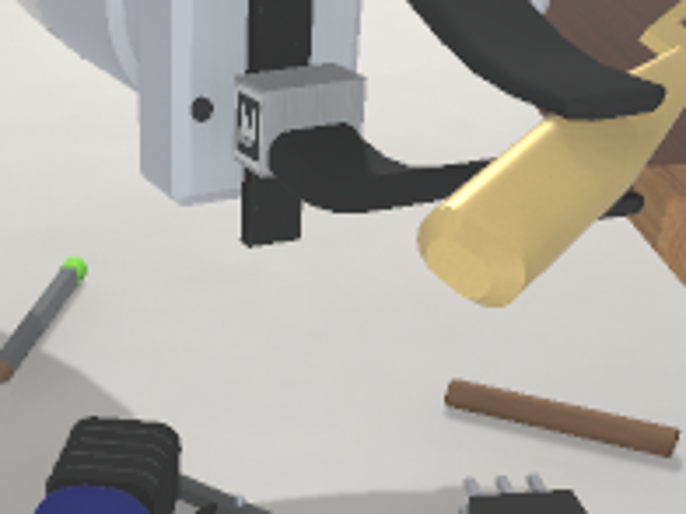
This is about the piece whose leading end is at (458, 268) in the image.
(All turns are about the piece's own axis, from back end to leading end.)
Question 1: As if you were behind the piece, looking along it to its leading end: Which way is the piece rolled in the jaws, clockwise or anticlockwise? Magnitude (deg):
Anticlockwise, 29°
